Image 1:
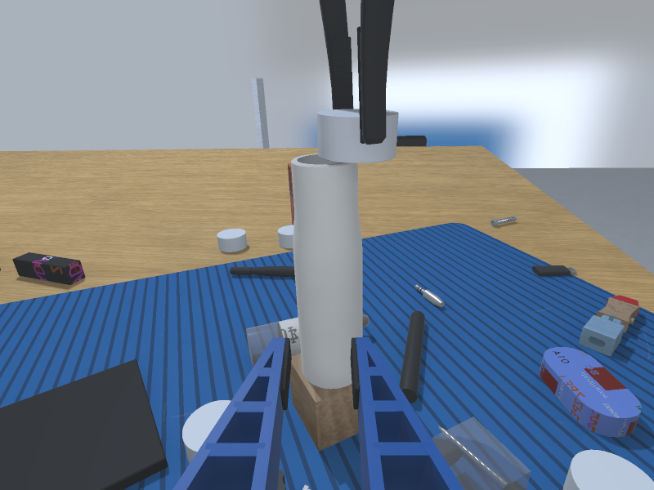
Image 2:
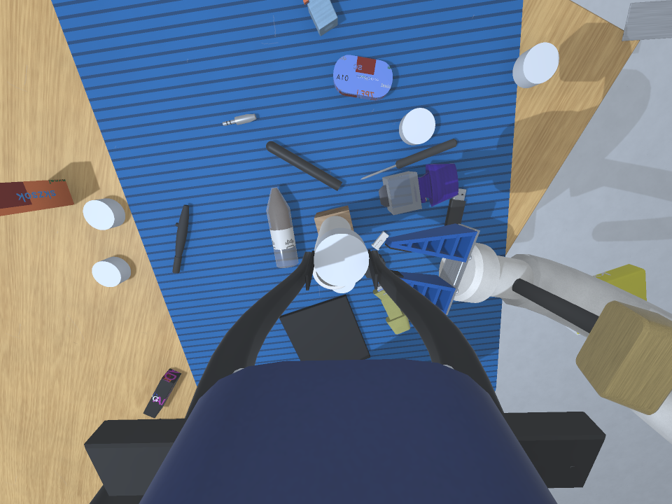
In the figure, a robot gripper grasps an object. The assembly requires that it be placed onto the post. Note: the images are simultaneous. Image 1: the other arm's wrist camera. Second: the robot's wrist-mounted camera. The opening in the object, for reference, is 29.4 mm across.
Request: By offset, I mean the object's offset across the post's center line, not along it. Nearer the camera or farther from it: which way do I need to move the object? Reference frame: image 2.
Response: Farther from it.

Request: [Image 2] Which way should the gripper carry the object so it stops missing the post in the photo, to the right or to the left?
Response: It should carry it to the left.

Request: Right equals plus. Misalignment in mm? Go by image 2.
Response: 4.4 mm

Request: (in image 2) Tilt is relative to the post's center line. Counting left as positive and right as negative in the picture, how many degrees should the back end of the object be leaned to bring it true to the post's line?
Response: 2°

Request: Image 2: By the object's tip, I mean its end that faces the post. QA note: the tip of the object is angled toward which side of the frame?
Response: Left

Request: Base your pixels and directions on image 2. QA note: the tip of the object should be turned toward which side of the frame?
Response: Right
